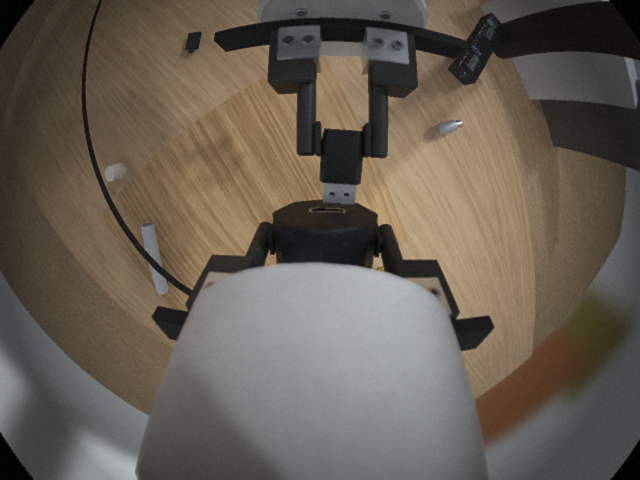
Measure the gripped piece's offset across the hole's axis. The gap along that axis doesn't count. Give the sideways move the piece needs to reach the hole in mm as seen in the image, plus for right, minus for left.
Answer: -5.0 mm
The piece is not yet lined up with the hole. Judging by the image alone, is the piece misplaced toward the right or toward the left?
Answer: Toward the right
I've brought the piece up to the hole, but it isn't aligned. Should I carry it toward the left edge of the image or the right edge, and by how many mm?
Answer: The left edge, 5.0 mm
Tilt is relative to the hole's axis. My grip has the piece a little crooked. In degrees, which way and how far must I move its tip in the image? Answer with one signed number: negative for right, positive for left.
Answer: -2°
